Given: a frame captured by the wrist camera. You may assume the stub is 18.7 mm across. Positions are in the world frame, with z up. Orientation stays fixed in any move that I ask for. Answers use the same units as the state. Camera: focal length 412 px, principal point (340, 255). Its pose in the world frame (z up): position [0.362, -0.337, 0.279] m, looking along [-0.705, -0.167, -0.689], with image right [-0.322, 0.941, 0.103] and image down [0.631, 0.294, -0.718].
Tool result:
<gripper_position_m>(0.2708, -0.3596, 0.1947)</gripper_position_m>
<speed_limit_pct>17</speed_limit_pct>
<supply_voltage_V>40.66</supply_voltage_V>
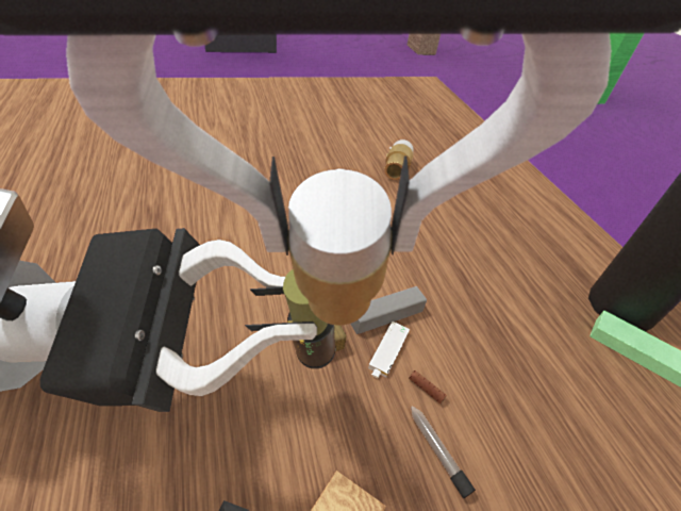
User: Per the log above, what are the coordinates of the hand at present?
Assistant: (0.2708, -0.3596, 0.1947)
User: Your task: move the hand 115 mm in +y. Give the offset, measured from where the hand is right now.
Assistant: (0.0000, 0.1150, 0.0000)
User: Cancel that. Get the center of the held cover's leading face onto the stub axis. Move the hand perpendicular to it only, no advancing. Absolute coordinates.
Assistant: (0.2648, -0.3784, 0.1966)
